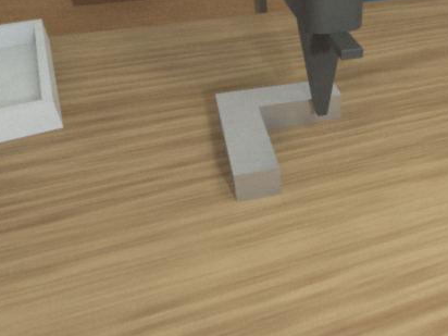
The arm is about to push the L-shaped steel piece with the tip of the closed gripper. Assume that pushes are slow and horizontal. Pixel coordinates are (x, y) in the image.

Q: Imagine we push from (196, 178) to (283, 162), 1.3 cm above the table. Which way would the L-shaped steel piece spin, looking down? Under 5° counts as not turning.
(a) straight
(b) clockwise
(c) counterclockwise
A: c
